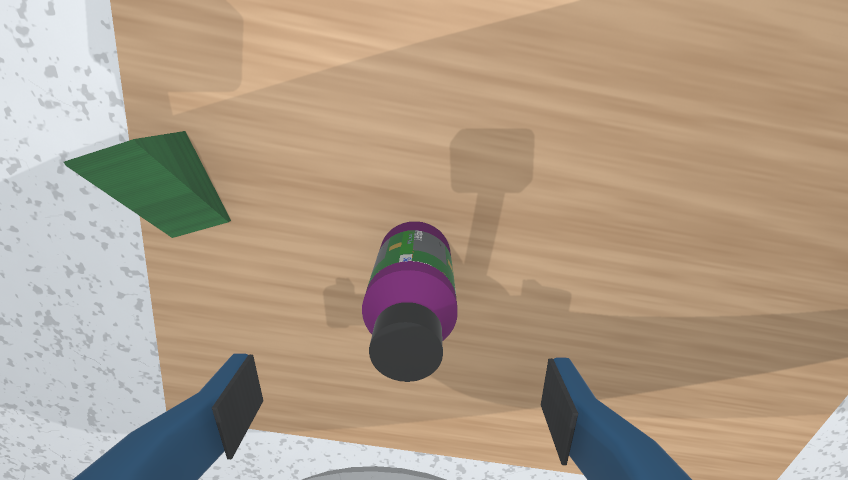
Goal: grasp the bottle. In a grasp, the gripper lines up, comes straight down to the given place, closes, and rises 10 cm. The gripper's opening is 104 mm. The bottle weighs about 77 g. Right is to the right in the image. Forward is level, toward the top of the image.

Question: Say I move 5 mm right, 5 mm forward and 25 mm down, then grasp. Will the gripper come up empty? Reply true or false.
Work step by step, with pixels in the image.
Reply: Open fingertips: (293, 326) and (539, 329)
Their height above the table: 71 mm
Way in: clear.
The fingers overlap it by 17 mm from their tips.
Width at the pads: 30 mm
Once gripped, the pads press on it about 30° from head-on.
Weight: about 77 g
Center of mass: (412, 287), 1 mm horizontally from the middle of where it's gripped
The pads can hold that.
Answer: false
